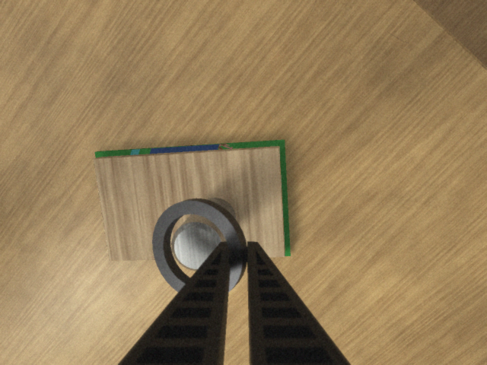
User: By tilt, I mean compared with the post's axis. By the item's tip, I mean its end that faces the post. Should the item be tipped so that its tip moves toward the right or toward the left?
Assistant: Its tip should move toward the left.
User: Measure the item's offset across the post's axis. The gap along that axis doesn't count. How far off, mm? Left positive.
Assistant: -6.8 mm
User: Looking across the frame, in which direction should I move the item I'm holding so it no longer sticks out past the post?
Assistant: To the left.
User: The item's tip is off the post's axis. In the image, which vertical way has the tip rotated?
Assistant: Down
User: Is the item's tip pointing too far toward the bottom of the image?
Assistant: Yes
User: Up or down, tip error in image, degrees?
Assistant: Down 2.7°
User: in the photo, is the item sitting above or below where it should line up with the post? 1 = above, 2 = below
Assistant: 1
